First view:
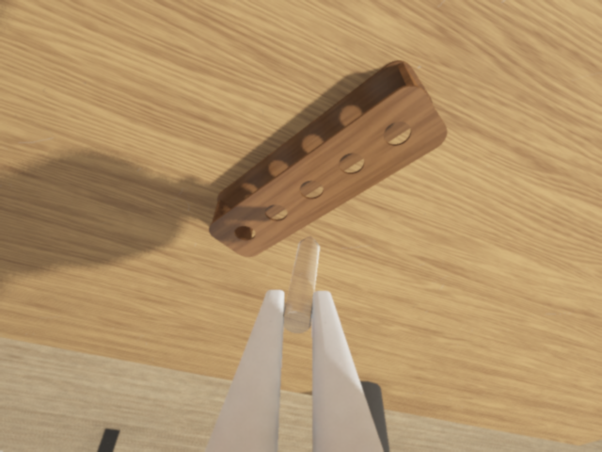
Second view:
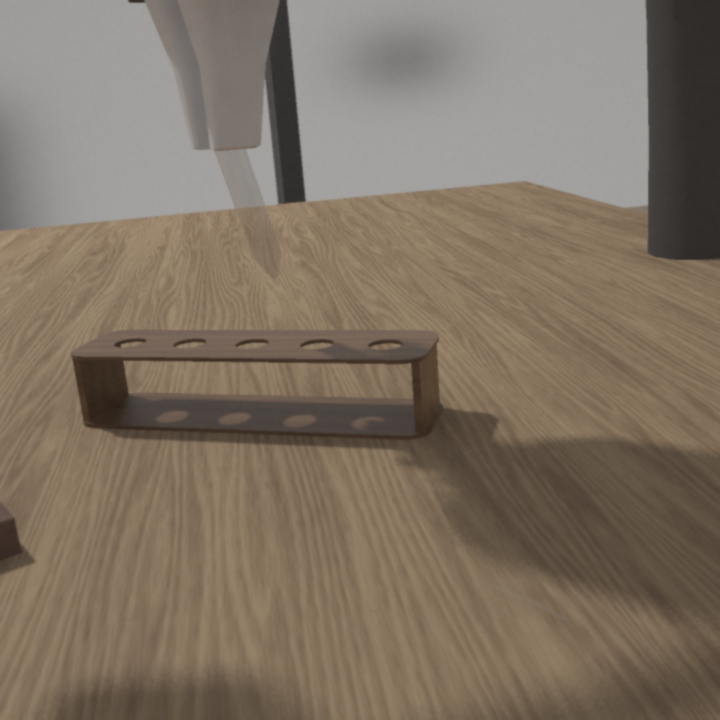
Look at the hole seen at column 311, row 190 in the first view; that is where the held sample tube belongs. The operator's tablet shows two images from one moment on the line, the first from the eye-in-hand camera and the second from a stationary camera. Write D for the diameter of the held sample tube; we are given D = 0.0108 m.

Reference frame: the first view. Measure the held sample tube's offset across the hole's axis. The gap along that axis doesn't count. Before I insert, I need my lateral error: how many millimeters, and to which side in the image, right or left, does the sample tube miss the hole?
0.9 mm, left

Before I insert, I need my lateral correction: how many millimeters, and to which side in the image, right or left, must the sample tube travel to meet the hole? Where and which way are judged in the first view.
0.9 mm, right

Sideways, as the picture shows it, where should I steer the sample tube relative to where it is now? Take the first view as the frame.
Further right

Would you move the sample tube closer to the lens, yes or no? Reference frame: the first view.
Yes

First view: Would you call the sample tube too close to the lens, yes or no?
No

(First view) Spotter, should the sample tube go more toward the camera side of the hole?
Yes

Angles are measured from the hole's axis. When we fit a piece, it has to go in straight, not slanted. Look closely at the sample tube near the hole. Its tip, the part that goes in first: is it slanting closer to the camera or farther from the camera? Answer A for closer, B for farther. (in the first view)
B

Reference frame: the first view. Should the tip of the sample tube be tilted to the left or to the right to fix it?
The tip should be tilted to the left.

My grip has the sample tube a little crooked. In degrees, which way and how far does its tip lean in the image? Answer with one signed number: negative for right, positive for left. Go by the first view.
-5°
